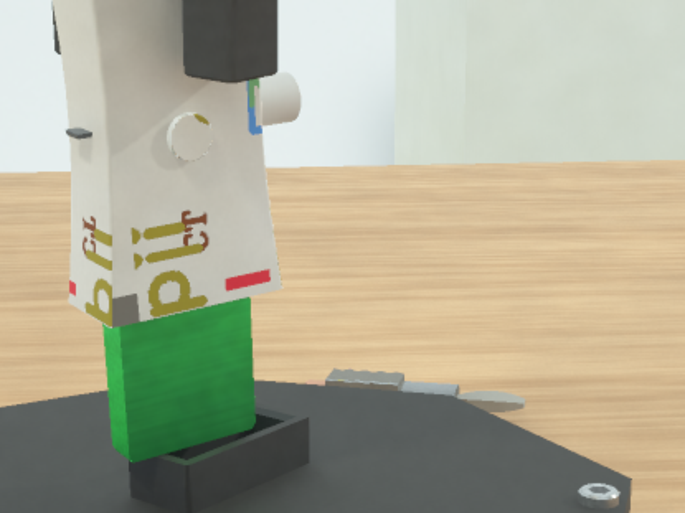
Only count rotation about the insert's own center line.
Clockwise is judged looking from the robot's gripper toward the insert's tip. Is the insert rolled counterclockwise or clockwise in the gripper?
Clockwise
